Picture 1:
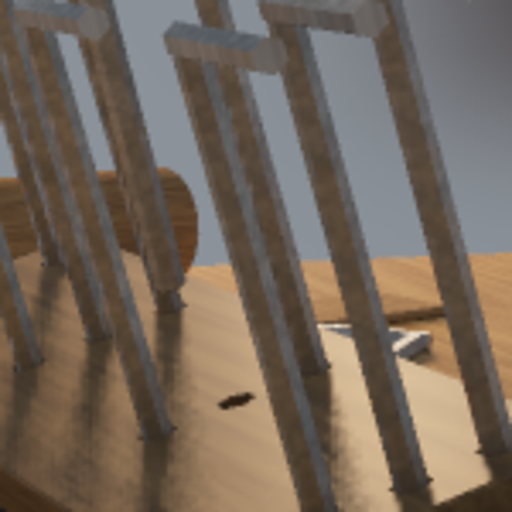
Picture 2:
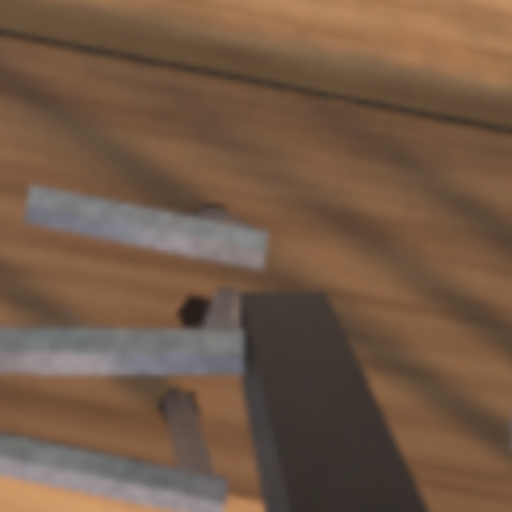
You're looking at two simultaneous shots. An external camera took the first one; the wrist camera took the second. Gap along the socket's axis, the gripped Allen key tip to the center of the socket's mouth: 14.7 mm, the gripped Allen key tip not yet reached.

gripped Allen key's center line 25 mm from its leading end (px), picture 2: (224, 321)
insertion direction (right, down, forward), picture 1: [0.28, 0.92, 0.28]
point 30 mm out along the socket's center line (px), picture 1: (165, 153)
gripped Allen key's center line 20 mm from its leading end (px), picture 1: (127, 121)
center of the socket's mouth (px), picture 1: (236, 401)
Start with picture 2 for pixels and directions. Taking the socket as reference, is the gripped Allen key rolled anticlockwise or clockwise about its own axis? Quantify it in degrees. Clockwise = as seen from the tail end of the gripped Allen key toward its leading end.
Unclear from this view: probably between 12° clockwise and 19° anticlockwise. I'd look again from closer, or from another side.
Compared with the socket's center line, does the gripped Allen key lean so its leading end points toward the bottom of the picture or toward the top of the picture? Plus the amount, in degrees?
1° down
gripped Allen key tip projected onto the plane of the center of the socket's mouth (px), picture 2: (220, 291)
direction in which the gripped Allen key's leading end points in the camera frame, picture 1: [0.26, 0.90, 0.35]
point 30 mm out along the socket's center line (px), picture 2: (210, 343)
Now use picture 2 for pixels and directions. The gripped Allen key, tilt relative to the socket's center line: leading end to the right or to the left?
right
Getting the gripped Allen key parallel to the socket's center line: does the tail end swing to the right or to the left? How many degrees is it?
5° right
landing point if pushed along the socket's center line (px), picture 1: (205, 406)
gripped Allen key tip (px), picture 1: (171, 287)
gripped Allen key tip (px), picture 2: (228, 302)
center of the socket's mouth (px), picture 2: (195, 314)
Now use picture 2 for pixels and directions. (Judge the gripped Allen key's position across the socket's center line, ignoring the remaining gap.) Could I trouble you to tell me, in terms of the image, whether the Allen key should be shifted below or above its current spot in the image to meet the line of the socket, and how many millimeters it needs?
Below, 2.4 mm
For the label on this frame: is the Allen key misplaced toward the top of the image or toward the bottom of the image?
Top
